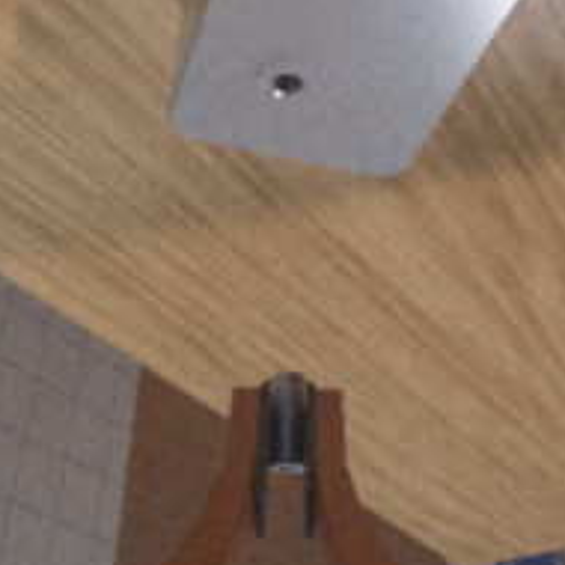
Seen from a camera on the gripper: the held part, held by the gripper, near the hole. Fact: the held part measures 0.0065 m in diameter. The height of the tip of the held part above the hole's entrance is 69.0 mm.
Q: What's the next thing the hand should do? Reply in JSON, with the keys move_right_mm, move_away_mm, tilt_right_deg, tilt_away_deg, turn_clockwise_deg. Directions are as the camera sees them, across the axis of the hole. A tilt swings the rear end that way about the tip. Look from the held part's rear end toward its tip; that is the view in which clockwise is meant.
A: {"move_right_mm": -0.7, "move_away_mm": -5.6, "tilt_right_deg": 1, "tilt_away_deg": -10, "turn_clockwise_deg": 0}
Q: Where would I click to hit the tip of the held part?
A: (289,376)
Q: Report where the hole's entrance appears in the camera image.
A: (287,86)
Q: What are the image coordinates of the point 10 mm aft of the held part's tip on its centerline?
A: (287,433)
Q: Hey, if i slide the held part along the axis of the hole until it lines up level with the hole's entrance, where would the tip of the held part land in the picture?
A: (290,102)
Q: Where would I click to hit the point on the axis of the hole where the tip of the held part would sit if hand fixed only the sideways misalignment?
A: (285,361)
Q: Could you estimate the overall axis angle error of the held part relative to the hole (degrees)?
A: 10
